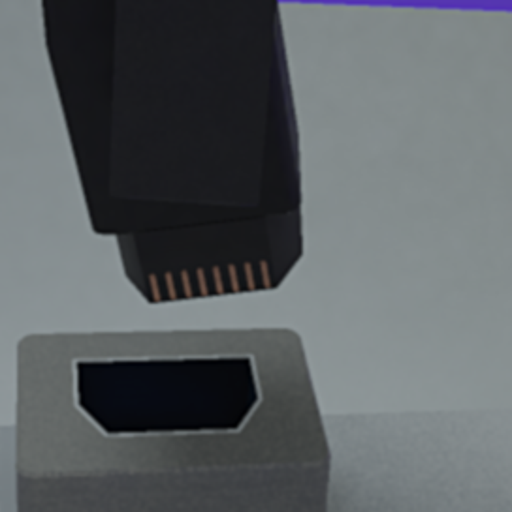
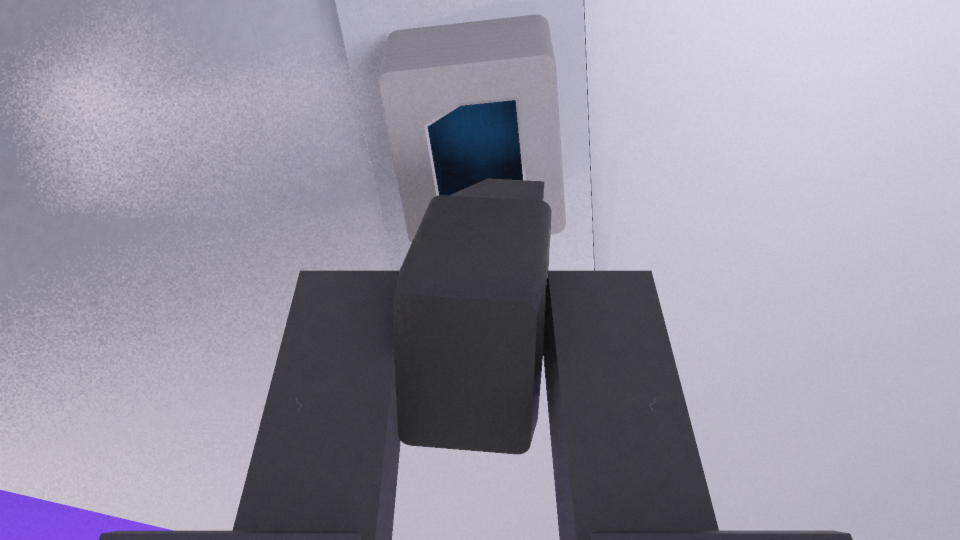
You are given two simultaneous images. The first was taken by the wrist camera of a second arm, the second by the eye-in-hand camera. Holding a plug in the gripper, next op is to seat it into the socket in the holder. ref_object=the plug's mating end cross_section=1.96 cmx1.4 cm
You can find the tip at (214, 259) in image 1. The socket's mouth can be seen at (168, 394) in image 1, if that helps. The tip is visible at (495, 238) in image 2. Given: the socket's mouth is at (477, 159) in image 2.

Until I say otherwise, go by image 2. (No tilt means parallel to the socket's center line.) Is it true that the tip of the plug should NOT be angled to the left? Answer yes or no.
no
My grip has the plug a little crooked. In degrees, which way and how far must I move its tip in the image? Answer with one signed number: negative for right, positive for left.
6.2°
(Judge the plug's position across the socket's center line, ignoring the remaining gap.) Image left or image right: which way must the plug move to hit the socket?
Image left
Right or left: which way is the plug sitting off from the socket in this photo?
right
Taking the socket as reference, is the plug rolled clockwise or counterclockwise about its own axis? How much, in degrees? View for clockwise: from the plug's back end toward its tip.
Clockwise, 6.7 degrees
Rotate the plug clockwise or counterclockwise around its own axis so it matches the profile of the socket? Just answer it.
Counterclockwise
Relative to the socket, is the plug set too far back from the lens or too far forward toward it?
Too far back from the lens, 4.6 mm.
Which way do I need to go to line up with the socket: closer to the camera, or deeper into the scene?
Closer to the camera.
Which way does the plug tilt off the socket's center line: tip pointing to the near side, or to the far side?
Far side
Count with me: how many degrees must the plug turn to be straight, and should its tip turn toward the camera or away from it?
11.3 degrees, toward the camera.
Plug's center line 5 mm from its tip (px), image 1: (207, 222)
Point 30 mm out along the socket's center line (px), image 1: (174, 156)
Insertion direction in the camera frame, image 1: [-0.08, 0.87, 0.48]
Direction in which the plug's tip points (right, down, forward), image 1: [0.11, 0.81, 0.58]
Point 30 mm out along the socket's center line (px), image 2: (476, 269)
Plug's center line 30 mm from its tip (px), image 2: (472, 339)
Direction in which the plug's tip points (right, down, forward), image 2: [0.11, -0.44, 0.89]
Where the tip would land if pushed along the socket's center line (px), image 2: (494, 183)
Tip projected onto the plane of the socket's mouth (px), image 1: (209, 381)
